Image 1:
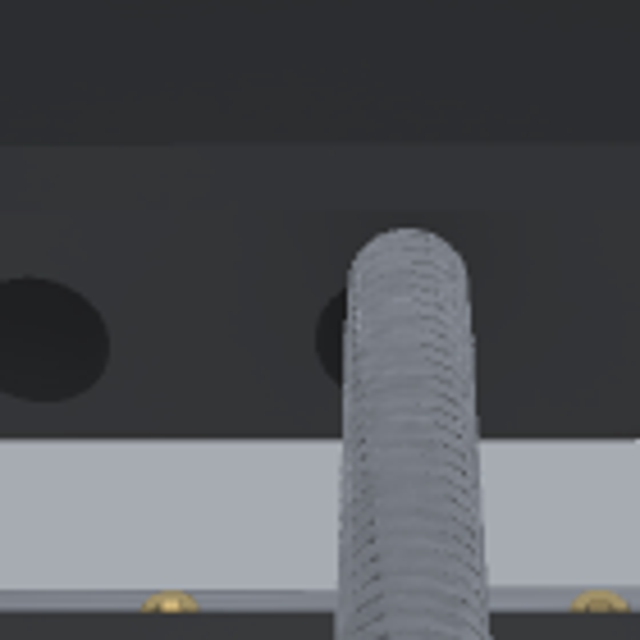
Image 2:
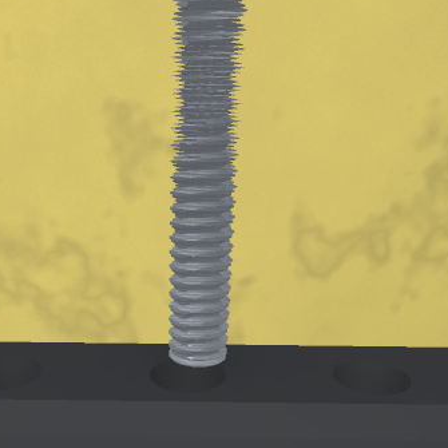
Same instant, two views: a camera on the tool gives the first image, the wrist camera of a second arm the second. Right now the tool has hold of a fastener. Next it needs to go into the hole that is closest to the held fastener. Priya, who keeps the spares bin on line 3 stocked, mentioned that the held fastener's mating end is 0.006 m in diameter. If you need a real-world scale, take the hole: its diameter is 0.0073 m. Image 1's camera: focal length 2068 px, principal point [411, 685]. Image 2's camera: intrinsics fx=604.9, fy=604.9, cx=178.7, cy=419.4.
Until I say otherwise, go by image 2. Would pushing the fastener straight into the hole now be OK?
No. Swing the fastener's back end 2° toward the viewer, pivoting on its tip. Move the fastener 1 mm to the left and 4 mm toward the viewer. Then push it straight in.
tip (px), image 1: [407, 280]
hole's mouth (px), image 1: [387, 340]
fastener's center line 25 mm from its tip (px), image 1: [412, 582]
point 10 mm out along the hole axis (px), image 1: [386, 455]
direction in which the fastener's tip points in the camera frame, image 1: [-0.01, -0.63, 0.78]
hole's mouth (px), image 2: [187, 374]
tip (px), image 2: [197, 356]
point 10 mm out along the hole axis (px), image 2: [189, 271]
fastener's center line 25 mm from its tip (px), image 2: [207, 68]
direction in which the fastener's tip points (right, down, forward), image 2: [-0.02, 0.88, 0.48]
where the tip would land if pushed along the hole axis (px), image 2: [197, 358]
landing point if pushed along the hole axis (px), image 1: [407, 278]
